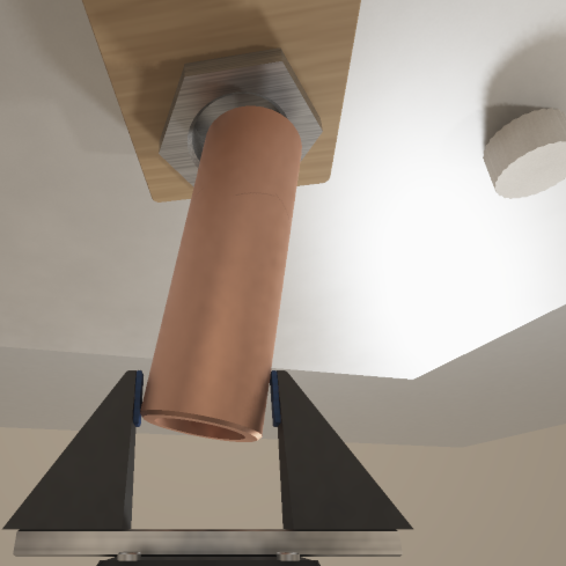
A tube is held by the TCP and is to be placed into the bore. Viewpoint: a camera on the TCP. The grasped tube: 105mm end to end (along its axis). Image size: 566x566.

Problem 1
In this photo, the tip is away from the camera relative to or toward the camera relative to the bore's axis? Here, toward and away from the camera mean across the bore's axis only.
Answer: Toward
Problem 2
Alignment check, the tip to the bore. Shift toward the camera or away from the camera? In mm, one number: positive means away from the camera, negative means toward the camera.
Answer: +3.0
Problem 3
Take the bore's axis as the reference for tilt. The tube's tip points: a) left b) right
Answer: b
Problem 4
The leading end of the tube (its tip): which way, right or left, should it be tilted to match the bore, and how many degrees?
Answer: Left, 11.3°
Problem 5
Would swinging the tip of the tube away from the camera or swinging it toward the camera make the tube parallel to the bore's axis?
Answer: Away
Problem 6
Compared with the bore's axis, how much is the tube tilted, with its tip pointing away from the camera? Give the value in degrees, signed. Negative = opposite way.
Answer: -3.1
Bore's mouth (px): [238, 142]
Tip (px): [252, 150]
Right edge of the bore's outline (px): [285, 136]
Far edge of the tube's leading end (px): [254, 185]
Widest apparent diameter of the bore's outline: 95 px
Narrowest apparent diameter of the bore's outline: 81 px
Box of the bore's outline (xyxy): [192, 97, 285, 180]
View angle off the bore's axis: 39.0°
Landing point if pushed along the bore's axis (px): [251, 134]
